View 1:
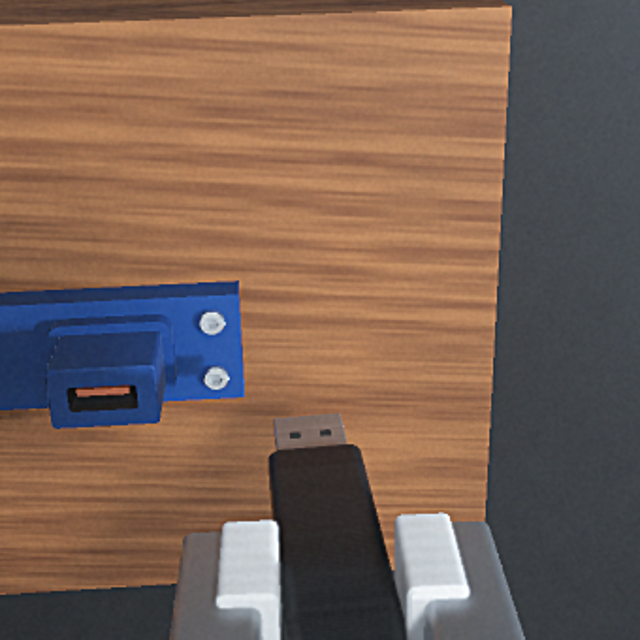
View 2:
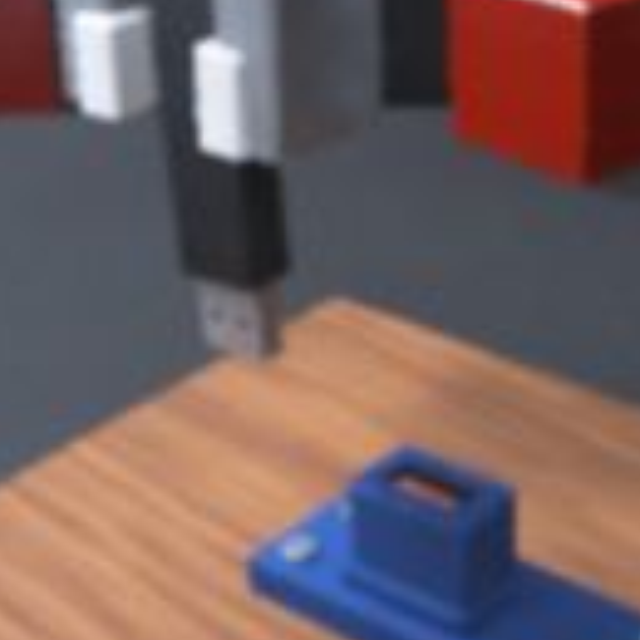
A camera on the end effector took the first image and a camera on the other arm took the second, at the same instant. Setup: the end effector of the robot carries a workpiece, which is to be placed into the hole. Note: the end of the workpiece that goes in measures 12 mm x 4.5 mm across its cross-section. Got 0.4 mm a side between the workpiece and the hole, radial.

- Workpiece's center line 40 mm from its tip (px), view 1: (337, 596)
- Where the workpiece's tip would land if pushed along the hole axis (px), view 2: (249, 393)
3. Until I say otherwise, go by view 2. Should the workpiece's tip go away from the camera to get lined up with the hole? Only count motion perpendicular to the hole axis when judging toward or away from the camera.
No
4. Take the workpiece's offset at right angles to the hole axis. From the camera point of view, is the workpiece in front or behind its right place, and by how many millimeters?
Behind, 28.2 mm
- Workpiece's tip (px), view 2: (245, 348)
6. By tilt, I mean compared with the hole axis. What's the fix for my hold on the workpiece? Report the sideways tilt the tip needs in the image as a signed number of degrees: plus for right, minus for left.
-2°
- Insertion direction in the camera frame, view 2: [0.01, 0.81, 0.59]
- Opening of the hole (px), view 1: (102, 398)
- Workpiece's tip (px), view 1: (307, 425)
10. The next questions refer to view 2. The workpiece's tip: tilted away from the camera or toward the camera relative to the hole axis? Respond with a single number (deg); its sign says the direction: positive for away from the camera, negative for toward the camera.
-2
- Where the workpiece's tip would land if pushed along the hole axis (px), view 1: (304, 401)
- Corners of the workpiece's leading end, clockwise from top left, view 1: (273, 417), (340, 412), (340, 433), (274, 438)
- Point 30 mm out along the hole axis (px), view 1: (73, 508)
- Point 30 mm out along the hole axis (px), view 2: (425, 282)
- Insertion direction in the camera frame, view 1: [-0.05, -0.35, 0.94]
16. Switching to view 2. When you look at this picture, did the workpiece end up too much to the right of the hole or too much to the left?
left
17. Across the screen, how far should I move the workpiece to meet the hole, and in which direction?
24.5 mm to the right
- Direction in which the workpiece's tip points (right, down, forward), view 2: [0.05, 0.83, 0.56]
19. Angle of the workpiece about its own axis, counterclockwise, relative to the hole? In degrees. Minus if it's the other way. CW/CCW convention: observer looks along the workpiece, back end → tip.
0
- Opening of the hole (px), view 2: (431, 485)
